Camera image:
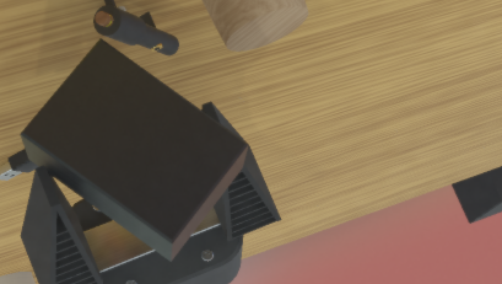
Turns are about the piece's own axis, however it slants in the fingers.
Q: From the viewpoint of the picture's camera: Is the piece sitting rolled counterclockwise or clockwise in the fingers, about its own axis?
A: counterclockwise
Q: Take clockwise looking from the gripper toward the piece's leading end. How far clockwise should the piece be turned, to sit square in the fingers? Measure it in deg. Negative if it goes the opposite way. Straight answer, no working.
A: -32
